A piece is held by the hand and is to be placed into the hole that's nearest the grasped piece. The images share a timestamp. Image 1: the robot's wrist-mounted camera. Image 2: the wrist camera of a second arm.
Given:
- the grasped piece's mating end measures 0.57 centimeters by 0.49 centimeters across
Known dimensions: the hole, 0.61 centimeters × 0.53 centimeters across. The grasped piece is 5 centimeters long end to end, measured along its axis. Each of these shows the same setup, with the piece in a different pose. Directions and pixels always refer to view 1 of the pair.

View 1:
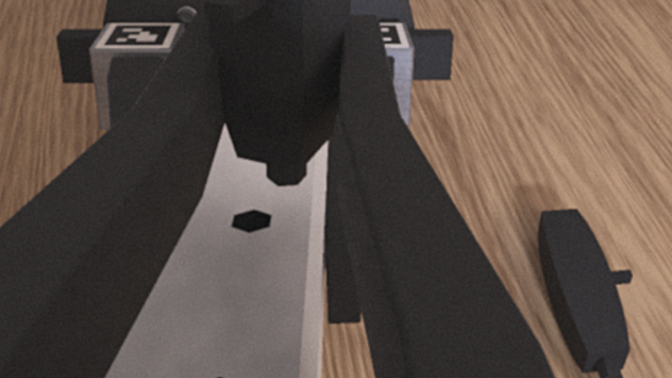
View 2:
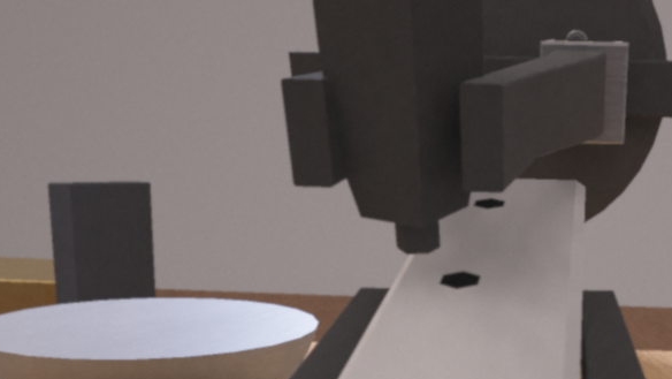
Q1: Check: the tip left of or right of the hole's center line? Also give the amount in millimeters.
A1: Right, 5.0 mm
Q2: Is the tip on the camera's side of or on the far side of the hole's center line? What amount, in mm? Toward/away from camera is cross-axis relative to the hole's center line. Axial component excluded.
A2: Far side, 2.0 mm
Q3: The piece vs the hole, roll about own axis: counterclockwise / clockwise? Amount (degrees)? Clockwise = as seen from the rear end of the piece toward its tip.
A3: Clockwise, 23 degrees
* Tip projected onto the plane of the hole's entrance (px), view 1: [287, 211]
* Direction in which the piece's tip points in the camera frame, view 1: [-0.03, 0.91, 0.42]
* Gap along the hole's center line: 5.5 mm

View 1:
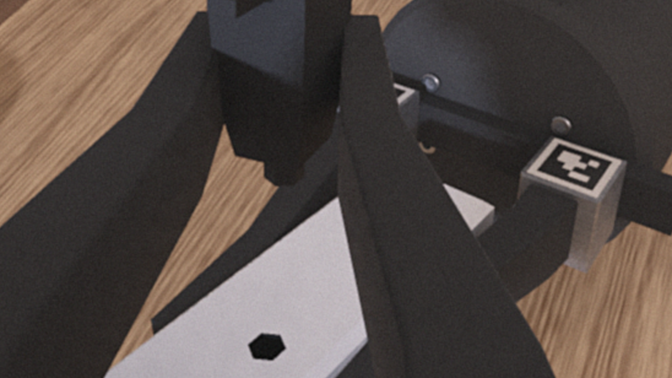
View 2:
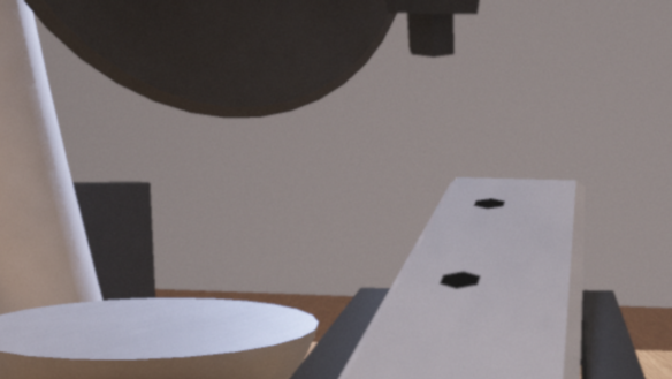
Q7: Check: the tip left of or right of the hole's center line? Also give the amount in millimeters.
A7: Right, 3.4 mm
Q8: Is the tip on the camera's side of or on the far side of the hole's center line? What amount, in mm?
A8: Far side, 2.1 mm
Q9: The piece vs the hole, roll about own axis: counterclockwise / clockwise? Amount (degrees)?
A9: Counterclockwise, 15 degrees
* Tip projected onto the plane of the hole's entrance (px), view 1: [288, 334]
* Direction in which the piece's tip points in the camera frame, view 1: [-0.05, 0.91, 0.40]
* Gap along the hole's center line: 29.9 mm

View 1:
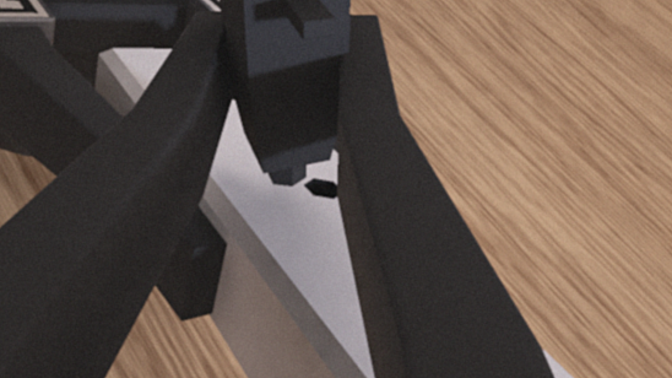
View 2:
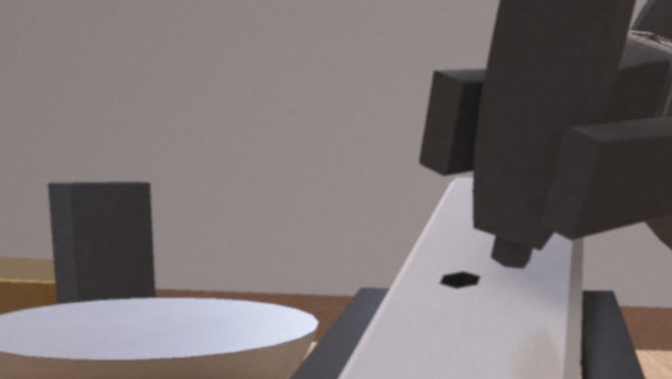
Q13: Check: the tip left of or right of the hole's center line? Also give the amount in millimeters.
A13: Left, 5.5 mm
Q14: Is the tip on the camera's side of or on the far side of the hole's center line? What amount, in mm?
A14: Camera's side, 4.2 mm
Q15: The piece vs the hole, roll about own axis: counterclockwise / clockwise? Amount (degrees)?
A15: Clockwise, 11 degrees
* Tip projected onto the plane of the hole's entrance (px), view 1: [282, 194]
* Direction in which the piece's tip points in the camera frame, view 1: [-0.04, 0.88, 0.47]
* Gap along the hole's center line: 3.0 mm
